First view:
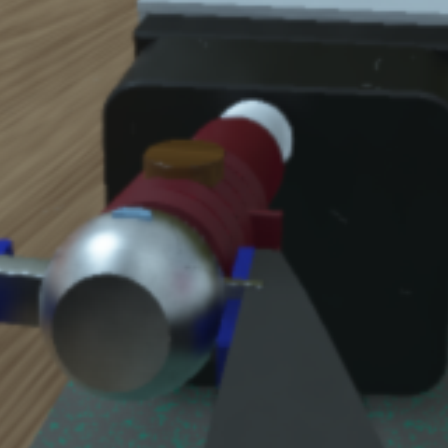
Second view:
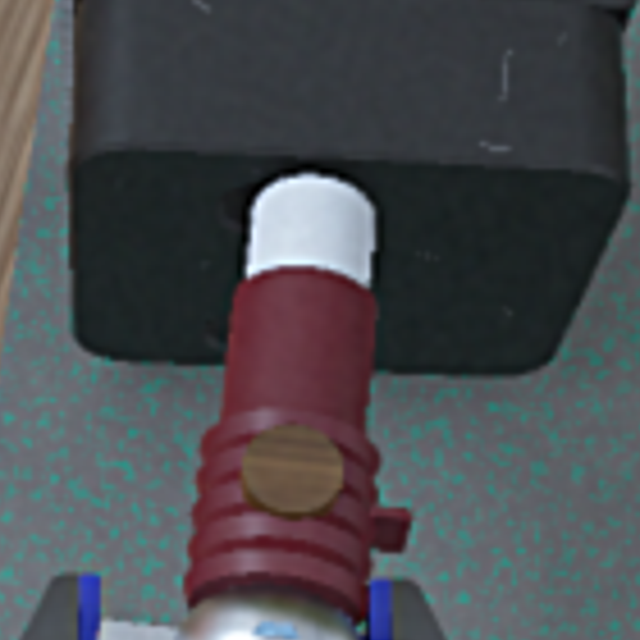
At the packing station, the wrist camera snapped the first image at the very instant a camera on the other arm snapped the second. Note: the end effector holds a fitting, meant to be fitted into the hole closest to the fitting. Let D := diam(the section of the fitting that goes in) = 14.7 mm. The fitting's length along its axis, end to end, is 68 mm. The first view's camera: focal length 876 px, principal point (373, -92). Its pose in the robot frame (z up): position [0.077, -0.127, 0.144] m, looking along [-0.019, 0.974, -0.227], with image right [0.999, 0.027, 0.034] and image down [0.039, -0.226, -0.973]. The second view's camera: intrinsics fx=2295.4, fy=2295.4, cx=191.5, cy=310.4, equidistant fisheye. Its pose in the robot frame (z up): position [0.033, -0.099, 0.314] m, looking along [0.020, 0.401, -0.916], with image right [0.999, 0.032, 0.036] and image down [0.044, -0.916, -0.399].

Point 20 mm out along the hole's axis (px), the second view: (277, 358)
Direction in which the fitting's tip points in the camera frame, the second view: [0.11, -0.83, 0.54]
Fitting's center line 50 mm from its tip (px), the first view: (165, 259)
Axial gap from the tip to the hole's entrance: 2.9 mm
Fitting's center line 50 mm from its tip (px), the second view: (278, 576)
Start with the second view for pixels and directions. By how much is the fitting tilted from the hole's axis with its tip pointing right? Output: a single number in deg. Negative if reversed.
4
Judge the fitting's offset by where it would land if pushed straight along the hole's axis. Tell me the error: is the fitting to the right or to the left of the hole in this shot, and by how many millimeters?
To the right, 4.3 millimeters
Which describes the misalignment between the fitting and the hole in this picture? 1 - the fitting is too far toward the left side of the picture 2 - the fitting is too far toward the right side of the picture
2
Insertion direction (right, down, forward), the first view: [0.03, -0.23, 0.97]
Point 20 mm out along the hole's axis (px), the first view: (216, 219)
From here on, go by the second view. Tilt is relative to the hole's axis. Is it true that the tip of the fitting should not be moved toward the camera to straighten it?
No
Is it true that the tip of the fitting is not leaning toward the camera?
Yes
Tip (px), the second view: (314, 210)
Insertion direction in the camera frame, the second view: [0.03, -0.92, 0.40]
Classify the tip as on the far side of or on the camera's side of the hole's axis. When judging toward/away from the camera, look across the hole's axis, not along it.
Camera's side
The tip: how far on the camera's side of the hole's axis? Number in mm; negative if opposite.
6.3
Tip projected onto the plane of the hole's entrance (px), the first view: (257, 130)
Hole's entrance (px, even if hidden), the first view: (237, 160)
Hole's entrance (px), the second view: (279, 211)
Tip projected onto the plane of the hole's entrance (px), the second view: (314, 189)
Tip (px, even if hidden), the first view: (254, 138)
